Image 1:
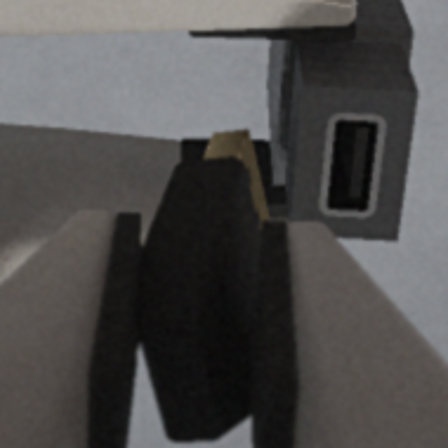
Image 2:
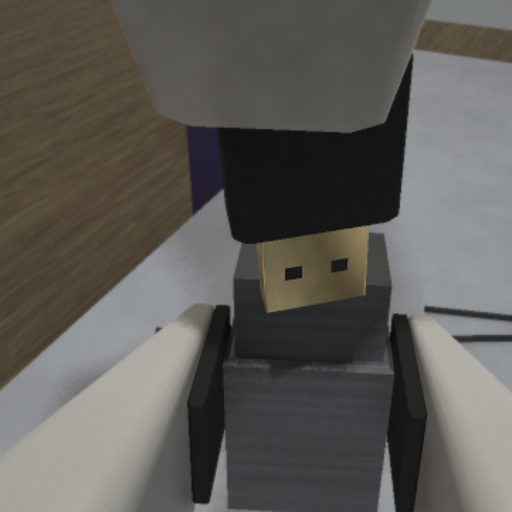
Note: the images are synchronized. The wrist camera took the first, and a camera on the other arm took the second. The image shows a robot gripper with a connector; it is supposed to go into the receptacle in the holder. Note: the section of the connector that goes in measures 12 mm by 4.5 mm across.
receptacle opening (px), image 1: [352, 166]
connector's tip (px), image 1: [241, 175]
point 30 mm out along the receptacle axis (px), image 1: [385, 337]
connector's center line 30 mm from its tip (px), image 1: [194, 338]
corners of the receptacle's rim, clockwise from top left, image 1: [335, 118], [379, 121], [368, 211], [325, 209]
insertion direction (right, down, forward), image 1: [0.03, -0.38, 0.92]
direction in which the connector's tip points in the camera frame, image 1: [0.18, -0.33, 0.93]
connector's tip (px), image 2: [312, 292]
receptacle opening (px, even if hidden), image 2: [313, 254]
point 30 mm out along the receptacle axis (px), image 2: [323, 43]
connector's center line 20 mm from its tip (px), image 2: [310, 149]
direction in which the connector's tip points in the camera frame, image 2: [0.02, 0.82, 0.57]
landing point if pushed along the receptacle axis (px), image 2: [311, 314]
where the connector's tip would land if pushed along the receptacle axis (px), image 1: [241, 160]
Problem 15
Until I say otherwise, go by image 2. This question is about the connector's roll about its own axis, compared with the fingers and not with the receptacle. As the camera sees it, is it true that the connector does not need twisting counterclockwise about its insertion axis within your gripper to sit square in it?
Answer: Yes
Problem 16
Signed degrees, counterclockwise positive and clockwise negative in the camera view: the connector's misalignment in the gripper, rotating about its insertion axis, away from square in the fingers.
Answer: 15.2°
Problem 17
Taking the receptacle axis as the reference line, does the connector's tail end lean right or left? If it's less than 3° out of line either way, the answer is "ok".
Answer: ok
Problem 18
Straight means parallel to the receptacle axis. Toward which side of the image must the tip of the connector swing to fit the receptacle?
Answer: Left
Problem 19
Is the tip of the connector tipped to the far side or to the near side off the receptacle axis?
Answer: far side
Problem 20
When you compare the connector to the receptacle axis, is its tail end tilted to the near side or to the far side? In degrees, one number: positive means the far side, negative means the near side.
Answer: -8.6
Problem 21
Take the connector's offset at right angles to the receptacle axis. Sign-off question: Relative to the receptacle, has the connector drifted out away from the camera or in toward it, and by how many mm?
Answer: In toward the camera, 13.4 mm
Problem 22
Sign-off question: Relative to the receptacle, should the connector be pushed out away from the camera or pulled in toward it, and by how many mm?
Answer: Out away from the camera, 13.4 mm
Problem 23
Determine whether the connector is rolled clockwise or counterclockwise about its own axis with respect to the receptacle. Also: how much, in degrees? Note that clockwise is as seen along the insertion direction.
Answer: counterclockwise, 15.4°
